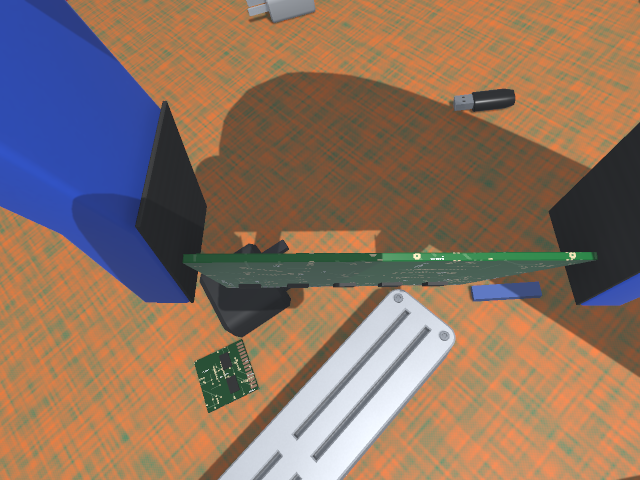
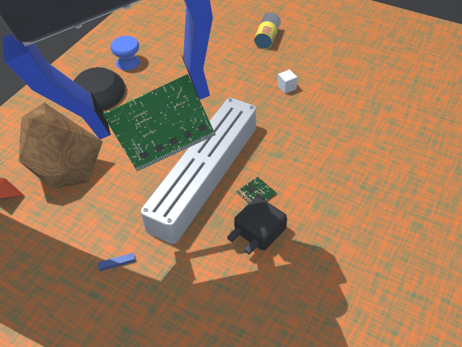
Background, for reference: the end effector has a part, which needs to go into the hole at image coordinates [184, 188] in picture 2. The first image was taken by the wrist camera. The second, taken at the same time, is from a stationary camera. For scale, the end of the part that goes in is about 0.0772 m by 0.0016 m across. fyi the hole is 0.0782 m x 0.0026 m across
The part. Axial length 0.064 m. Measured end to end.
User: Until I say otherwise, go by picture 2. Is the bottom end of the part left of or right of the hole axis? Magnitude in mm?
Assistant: 3.2 mm left

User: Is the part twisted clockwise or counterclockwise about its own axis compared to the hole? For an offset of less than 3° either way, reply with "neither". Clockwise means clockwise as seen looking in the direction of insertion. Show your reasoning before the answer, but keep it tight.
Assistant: Across its bottom, its midline runs from (138, 170) to (214, 135)
Matched to the hole, that would run from (153, 181) to (197, 126)
So it's rolled about 45° clockwise
Answer: Clockwise

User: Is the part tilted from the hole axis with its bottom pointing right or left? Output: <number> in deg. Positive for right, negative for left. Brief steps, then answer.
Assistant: Bottom at (176, 152)
50 mm back along its center line: (152, 107)
If it were straight, that would be at (170, 111)
The difference has a component of 17.3 px left
At about 1.22 px/mm, that's 17.3 / 1.22 = 14.2 mm
Its upper end leans asin(14.2 / 50) = 16° that way, so its bottom points right
Answer: 16

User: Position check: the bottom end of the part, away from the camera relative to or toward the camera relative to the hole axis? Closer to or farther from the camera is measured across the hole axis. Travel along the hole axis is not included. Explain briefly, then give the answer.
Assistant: Bottom at (176, 152), hole at (184, 188)
Gap along the axis ≈ 73.2 mm
Pushed straight in, it lands at (183, 202)
Its miss has a component of 14.2 px toward the camera
Scale that way ≈ 0.78 px/mm
Offset = 14.2 / 0.78 = 18.2 mm
Answer: Toward

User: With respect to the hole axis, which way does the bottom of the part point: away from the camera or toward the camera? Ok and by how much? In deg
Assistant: 14° toward
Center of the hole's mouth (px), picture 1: (353, 371)
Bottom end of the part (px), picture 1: (346, 284)
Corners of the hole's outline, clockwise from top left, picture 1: (404, 310), (408, 313), (298, 437), (294, 432)
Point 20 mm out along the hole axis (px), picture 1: (348, 364)
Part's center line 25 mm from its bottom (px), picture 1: (360, 276)
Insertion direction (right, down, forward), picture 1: [0.17, 0.42, 0.89]
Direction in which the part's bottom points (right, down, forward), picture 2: [0.35, 0.73, 0.59]
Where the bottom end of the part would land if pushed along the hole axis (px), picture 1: (363, 333)

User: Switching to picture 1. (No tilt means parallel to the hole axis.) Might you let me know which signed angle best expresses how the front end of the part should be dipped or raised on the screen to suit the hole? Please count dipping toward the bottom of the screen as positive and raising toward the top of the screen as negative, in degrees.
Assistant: +15°

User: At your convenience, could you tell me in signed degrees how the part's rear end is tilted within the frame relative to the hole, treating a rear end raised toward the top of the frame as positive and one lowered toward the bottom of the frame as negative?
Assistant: -15°
